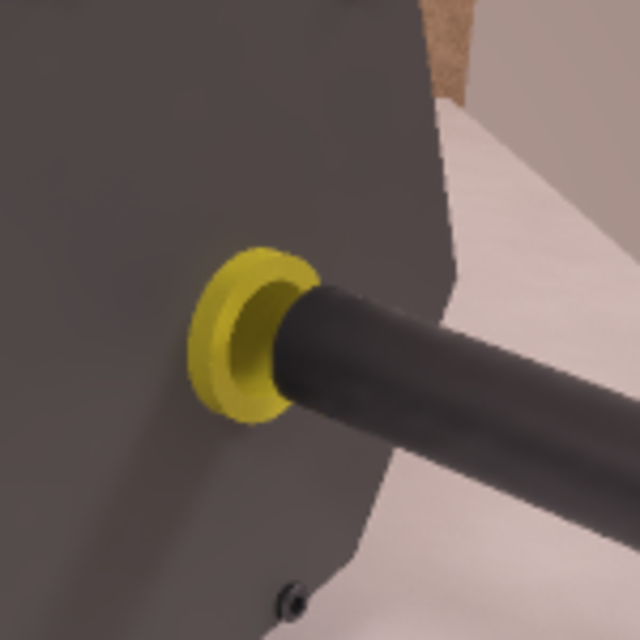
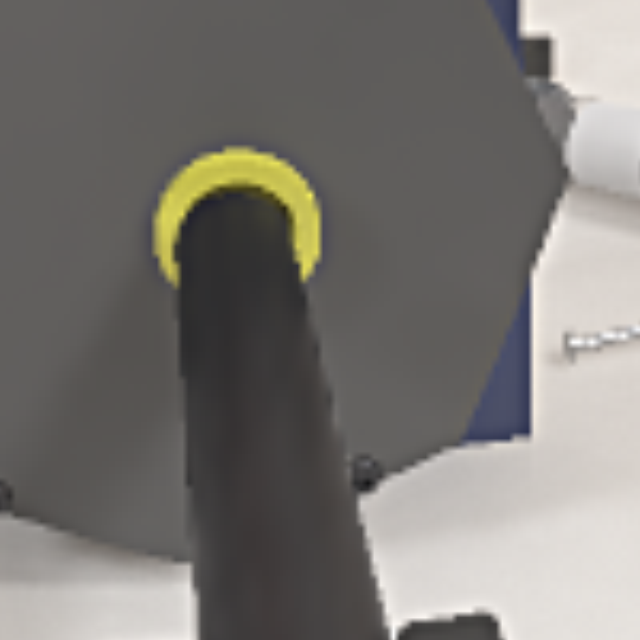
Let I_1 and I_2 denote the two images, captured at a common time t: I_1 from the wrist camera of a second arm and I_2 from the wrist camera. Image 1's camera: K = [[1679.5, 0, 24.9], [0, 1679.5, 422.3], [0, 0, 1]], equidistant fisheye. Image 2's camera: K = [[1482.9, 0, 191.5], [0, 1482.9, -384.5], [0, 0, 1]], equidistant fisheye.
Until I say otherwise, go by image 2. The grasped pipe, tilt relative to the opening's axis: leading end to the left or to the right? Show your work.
Leading end at [233, 246]
50 mm back along its center line: [258, 412]
If it were straight, that would be at [243, 392]
The difference has a component of 13.2 px to the right
At about 8.33 px/mm, that's 13.2 / 8.33 = 1.6 mm
Its rear end leans asin(1.6 / 50) = 2° that way, so its leading end points to the left
Final answer: left
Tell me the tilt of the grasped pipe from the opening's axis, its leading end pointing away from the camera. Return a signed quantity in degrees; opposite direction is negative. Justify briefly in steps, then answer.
If it were straight, the grasped pipe would be seen about 22° from end-on
It's seen about 25° from end-on
Its rear end leans 25 - 22 = 3° further from the camera, so its leading end points nearer to the camera
Final answer: -3
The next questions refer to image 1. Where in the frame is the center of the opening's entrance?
[270, 339]
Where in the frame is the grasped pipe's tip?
[310, 343]
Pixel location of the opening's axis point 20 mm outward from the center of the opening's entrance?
[373, 374]
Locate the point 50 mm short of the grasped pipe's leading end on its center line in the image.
[602, 460]
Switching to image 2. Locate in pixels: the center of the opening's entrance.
[238, 236]
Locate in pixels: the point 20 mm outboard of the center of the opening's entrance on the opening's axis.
[242, 284]
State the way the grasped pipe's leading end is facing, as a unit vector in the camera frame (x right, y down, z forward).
[-0.03, -0.01, 1.00]
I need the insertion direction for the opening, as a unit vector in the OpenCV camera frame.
[0.00, 0.05, 1.00]
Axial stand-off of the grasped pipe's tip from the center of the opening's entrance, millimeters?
8.5 mm
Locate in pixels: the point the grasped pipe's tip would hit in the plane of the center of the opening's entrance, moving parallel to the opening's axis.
[232, 226]
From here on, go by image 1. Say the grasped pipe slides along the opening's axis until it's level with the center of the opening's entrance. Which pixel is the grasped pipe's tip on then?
[267, 329]
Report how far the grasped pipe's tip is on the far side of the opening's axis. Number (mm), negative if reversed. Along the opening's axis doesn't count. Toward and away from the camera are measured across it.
-1.4
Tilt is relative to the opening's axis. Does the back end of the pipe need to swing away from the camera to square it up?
No
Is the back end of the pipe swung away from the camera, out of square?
Yes
